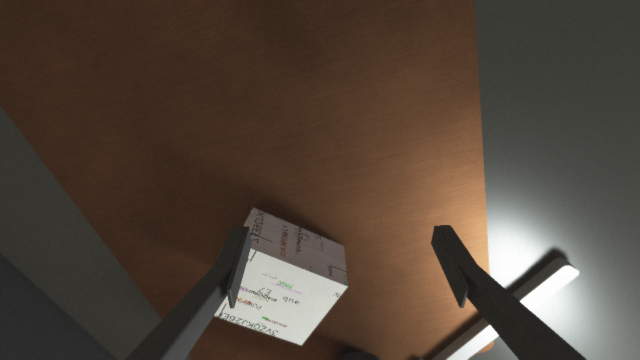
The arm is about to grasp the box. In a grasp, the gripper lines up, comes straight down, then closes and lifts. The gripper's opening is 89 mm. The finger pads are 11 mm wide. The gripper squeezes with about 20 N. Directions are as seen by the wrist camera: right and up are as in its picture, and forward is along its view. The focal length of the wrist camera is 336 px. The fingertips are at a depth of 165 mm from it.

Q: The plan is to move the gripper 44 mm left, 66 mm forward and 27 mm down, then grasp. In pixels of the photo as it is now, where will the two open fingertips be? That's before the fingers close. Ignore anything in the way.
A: (206, 258) and (336, 257)

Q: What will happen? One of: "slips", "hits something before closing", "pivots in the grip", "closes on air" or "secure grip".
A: hits something before closing

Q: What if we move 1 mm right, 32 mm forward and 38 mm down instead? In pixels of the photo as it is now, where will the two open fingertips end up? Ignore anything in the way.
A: (263, 291) and (415, 290)

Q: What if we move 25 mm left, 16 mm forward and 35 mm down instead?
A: (209, 294) and (375, 294)

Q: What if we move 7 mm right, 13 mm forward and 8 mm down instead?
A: (269, 245) and (437, 244)

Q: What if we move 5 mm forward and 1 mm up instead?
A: (252, 231) and (429, 230)
